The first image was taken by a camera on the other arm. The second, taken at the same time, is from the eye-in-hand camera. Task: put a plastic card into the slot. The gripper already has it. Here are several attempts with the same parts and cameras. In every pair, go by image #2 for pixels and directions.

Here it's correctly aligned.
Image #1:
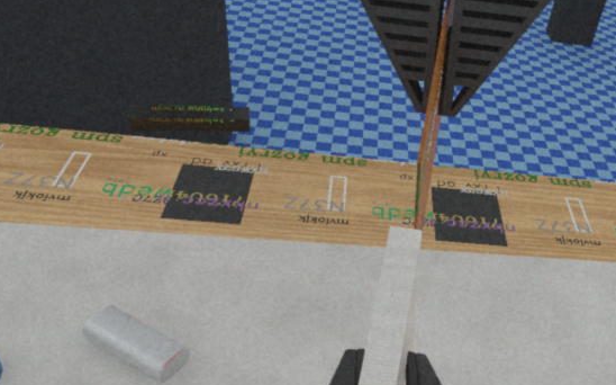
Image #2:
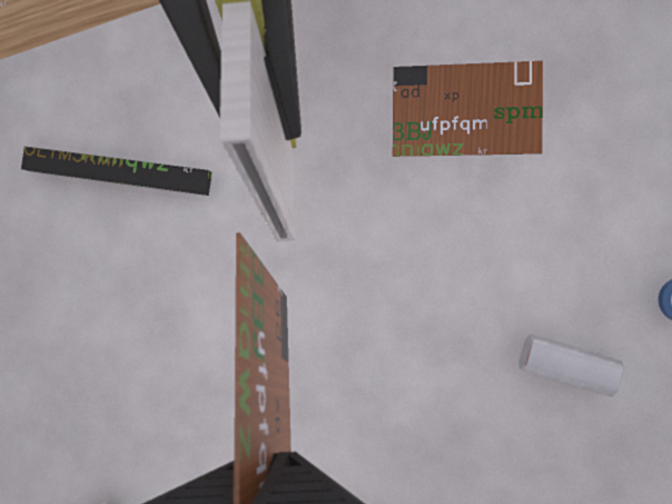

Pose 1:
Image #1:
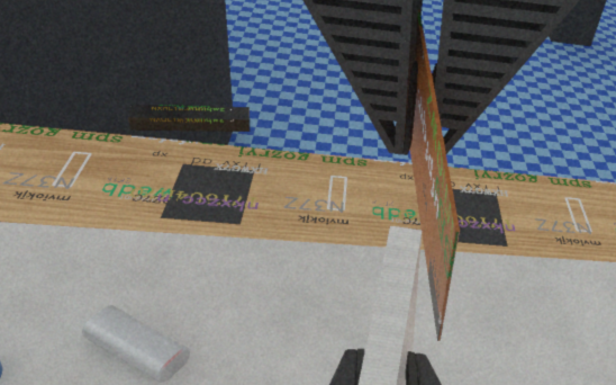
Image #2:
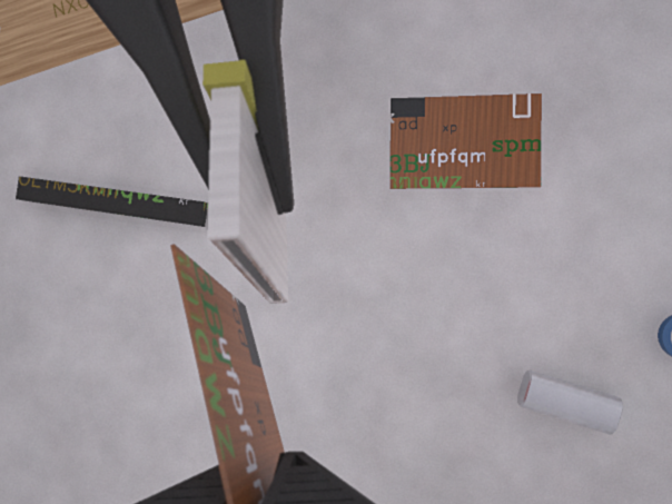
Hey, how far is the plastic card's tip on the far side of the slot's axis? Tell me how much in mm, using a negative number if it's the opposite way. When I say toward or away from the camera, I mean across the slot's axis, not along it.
0
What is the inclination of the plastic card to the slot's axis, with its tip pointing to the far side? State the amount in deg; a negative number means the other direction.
4.8
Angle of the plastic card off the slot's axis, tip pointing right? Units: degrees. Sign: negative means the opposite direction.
-14.0
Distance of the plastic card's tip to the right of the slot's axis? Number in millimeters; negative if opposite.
-10
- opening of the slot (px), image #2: [257, 278]

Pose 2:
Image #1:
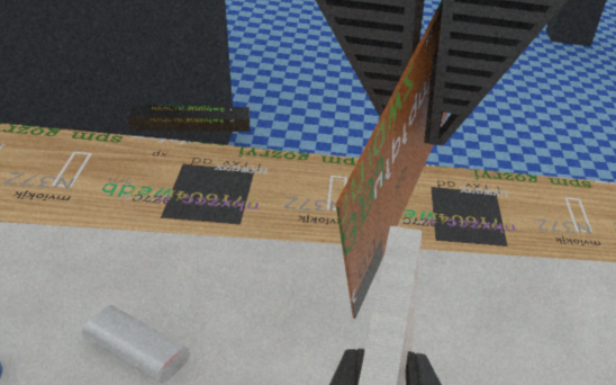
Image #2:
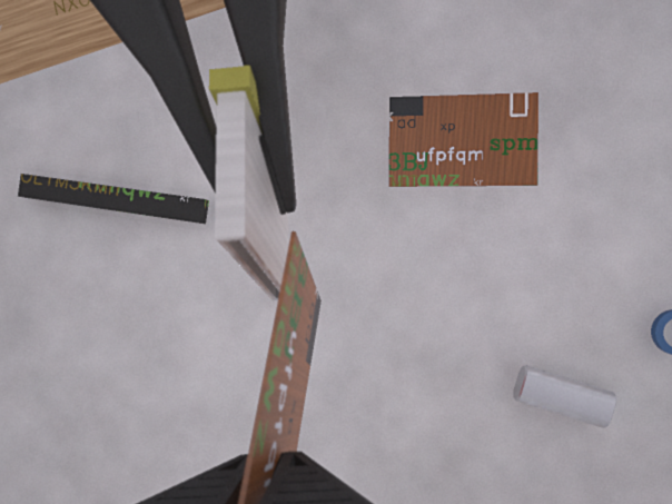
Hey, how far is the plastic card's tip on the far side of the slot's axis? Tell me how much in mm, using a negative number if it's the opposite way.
-8
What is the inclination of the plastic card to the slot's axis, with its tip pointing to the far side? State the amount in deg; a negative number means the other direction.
0.4
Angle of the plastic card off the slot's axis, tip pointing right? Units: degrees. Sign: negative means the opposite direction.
12.0
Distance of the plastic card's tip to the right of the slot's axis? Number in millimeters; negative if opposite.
13
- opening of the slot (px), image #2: [261, 276]

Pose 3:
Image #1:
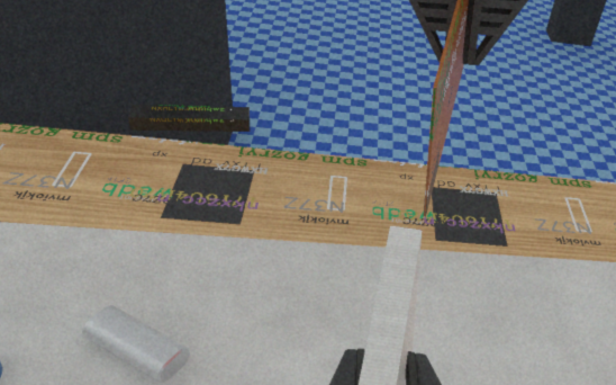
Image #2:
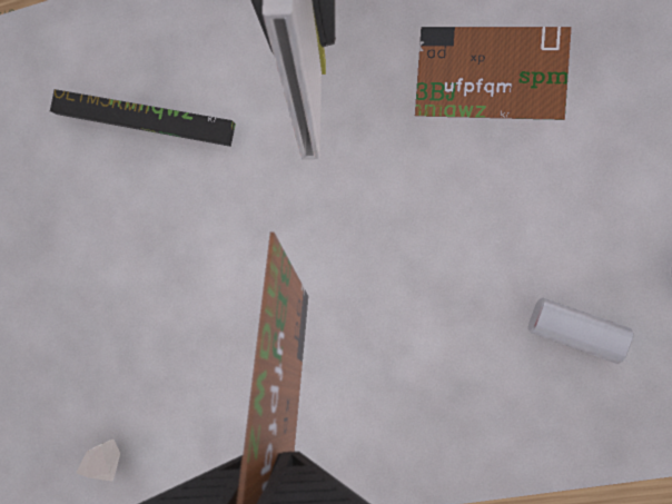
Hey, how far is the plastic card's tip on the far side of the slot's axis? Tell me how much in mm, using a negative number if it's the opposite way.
4
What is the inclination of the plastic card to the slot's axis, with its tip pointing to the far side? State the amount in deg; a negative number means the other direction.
-0.8
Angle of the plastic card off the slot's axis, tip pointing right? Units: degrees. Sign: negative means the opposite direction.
3.8
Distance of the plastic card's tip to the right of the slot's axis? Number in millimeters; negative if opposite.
0
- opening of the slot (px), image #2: [297, 103]

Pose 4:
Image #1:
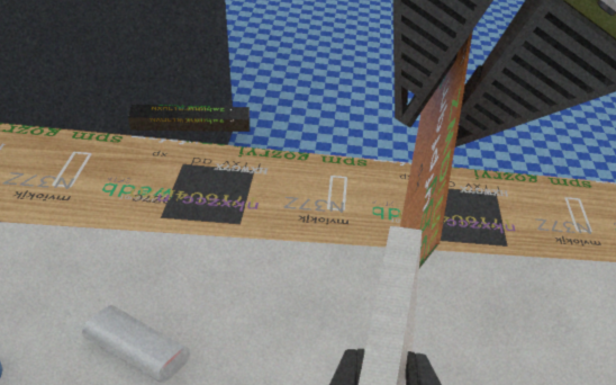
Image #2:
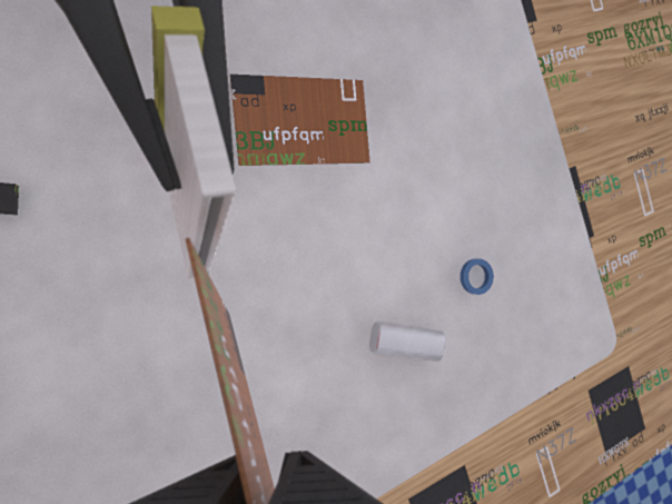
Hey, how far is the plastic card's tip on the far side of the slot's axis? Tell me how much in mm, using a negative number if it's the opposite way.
7
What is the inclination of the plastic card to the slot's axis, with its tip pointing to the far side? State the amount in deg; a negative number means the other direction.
9.5
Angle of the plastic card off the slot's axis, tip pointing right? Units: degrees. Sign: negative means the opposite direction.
-0.8
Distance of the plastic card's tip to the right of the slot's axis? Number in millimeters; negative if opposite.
-1
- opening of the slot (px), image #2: [206, 245]
